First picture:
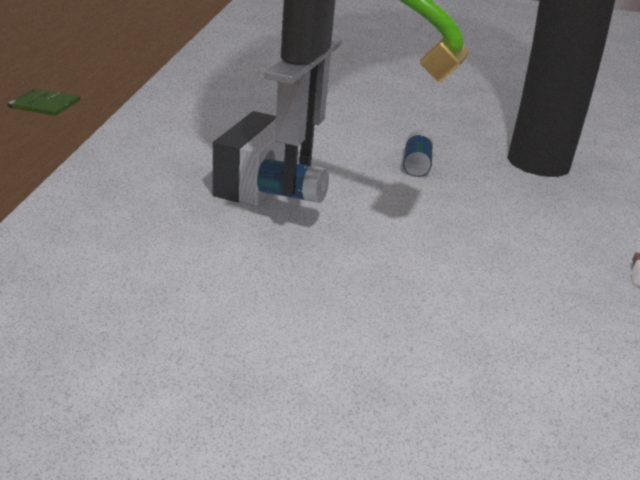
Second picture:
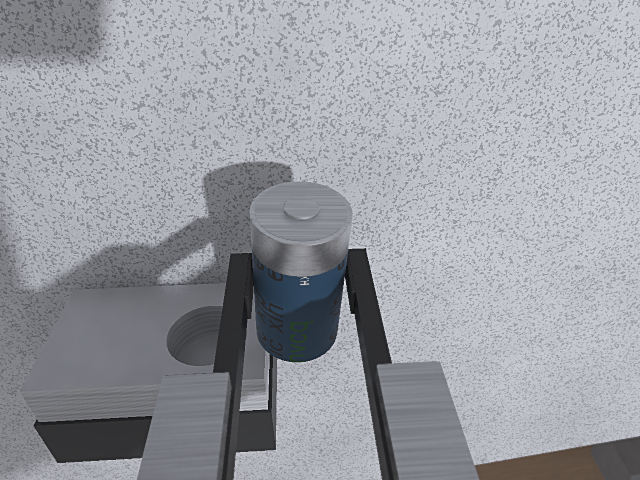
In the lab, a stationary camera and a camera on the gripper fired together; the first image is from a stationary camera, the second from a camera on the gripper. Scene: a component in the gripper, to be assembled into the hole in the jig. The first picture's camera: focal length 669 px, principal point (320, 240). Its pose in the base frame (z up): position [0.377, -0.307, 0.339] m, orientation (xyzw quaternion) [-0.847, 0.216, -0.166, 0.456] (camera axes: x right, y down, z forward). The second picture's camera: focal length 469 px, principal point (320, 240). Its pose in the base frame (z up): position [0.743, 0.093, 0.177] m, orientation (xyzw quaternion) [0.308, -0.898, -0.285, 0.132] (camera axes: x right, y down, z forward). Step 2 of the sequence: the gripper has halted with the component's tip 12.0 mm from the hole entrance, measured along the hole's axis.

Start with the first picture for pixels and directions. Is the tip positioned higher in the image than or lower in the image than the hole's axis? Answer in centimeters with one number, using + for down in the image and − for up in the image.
0.94

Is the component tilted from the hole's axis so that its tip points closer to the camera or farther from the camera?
Farther

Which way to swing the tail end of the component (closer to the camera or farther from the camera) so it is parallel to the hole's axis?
Farther

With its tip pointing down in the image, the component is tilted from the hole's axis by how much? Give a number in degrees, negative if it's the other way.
3

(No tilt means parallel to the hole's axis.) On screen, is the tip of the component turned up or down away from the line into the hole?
down

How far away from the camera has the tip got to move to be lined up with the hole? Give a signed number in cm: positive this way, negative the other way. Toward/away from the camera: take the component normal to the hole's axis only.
3.95

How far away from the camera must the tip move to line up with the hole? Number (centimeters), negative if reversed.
3.95
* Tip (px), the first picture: (264, 175)
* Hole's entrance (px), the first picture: (268, 166)
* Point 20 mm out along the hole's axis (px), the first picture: (286, 171)
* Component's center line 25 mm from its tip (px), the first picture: (287, 179)
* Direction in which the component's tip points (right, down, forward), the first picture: [-0.92, -0.19, 0.33]
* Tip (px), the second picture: (297, 328)
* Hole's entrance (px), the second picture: (207, 333)
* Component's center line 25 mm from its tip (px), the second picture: (298, 286)
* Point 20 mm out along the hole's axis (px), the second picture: (200, 300)
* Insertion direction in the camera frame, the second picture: [0.00, 0.80, 0.60]
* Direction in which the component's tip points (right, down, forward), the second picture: [-0.06, 0.75, 0.66]
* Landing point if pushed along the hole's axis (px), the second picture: (298, 347)
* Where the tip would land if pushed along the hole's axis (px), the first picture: (253, 172)

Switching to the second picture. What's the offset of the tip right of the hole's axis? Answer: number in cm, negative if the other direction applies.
3.71

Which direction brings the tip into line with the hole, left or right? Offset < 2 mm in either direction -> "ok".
Left
